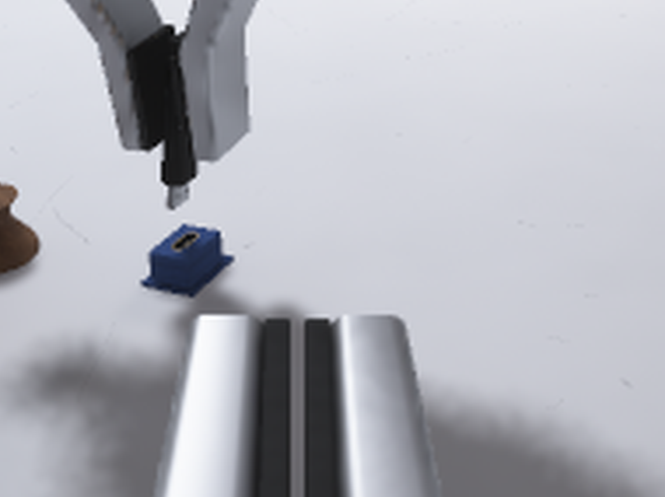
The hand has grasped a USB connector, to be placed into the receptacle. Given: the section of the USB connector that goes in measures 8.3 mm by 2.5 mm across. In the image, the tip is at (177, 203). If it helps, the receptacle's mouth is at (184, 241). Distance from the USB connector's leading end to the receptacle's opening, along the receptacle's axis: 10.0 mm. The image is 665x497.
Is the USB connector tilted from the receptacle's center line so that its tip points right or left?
Left
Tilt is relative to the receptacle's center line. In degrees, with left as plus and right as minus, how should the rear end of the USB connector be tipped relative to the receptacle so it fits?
+8.3°
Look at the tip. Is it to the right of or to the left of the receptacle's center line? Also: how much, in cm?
Left, 0.08 cm
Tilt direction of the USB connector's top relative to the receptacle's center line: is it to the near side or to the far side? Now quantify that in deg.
Unclear from this view: probably between 19.0° to the near side and 10.0° to the far side. A closer look or another angle would help.
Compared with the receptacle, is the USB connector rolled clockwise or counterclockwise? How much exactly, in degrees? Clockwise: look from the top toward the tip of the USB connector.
Can't tell exactly from this view: somewhere between 33.0° clockwise and 17.0° counterclockwise. I'd look again from closer, or from another side.
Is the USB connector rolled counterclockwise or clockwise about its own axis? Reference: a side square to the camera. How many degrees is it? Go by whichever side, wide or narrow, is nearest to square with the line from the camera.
Can't tell exactly from this view: probably between 64.0° clockwise and 15.0° clockwise. A closer look or another angle would help.
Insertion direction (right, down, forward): [0.05, 0.90, 0.44]
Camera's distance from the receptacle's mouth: 30.0 cm
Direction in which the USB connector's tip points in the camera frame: [-0.10, 0.87, 0.48]
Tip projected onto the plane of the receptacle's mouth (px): (181, 238)
